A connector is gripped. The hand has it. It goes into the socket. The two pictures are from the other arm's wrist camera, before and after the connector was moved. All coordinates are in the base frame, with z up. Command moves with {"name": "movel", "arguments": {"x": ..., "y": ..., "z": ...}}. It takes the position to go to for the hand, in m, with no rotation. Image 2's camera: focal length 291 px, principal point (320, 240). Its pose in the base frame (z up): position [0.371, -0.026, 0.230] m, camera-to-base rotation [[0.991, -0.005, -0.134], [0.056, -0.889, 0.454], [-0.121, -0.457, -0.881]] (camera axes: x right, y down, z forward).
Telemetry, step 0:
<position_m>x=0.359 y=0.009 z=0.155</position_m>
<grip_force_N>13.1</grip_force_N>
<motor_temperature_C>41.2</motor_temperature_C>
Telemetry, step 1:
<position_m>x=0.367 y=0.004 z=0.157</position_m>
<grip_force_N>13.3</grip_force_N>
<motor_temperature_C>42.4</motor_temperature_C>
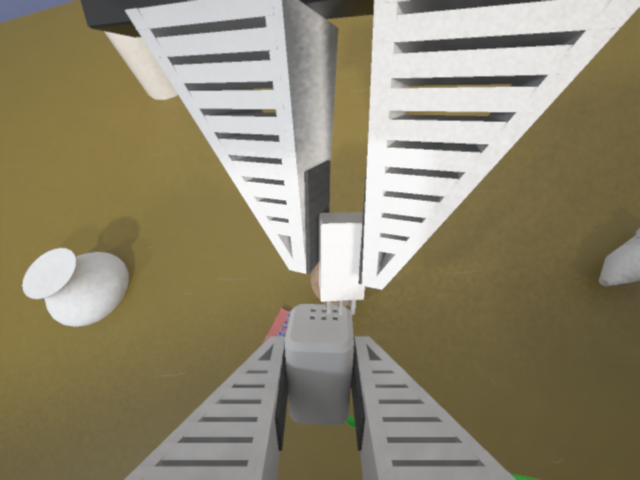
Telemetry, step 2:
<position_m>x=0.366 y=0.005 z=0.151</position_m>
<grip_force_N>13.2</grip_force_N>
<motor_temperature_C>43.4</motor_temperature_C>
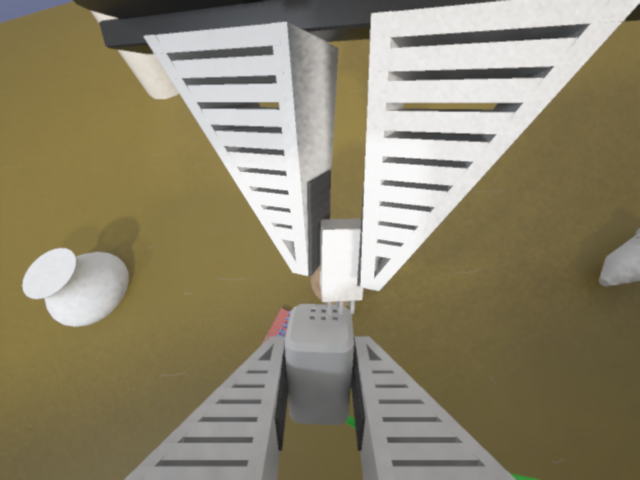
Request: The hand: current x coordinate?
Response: 0.366 m

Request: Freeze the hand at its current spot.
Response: {"name": "movel", "arguments": {"x": 0.366, "y": 0.005, "z": 0.151}}
